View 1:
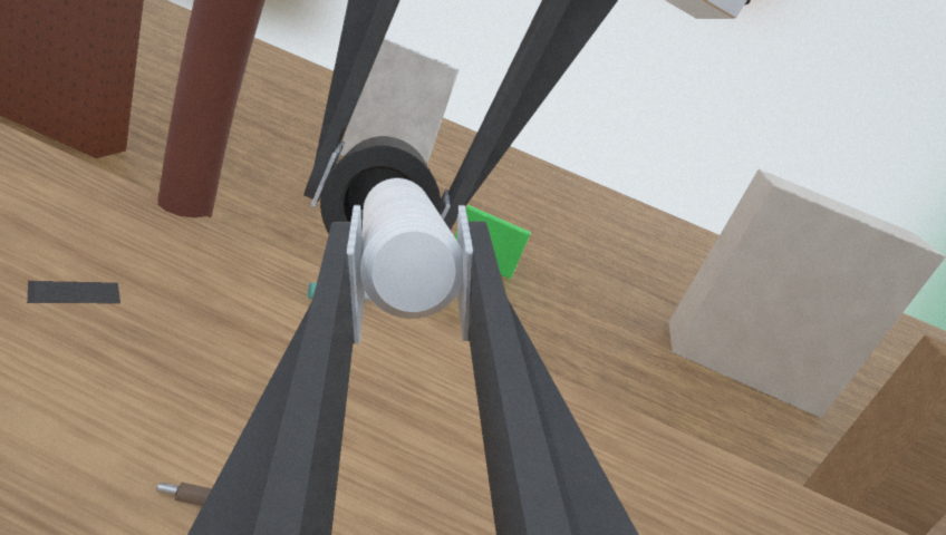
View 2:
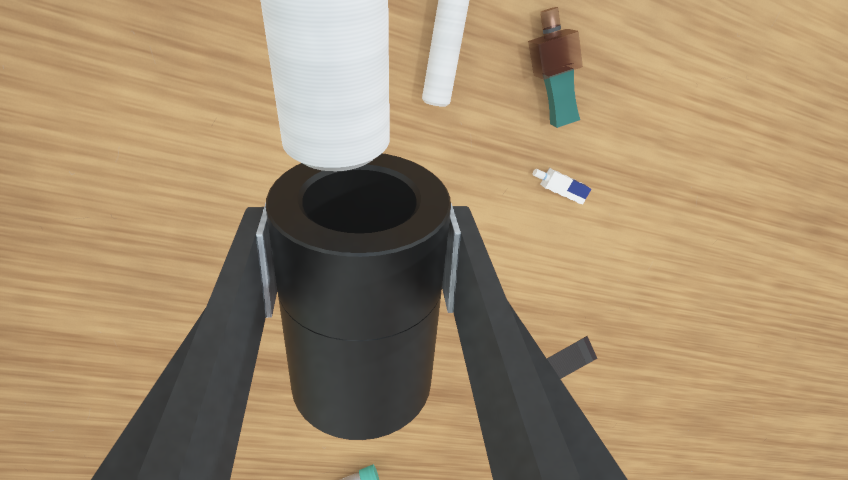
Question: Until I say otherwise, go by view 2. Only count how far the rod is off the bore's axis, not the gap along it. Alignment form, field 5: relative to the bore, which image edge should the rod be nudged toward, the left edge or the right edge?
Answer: Right edge

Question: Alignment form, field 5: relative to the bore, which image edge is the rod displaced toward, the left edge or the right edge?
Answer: Left edge

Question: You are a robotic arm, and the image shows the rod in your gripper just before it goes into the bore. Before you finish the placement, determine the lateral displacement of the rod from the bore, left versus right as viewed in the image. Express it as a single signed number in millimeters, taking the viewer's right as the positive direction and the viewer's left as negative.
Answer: -4 mm

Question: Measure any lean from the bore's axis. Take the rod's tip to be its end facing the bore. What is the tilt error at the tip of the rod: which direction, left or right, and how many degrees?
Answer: Right, 2°

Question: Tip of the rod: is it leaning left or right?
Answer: Right.

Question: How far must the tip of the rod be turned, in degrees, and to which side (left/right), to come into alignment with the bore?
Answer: 2 degrees, left

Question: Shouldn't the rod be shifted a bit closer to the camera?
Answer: No

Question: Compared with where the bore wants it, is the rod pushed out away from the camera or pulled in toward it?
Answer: Pulled in

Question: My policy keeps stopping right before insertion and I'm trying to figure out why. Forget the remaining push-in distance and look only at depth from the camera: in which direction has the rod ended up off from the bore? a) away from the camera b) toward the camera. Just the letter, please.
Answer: b
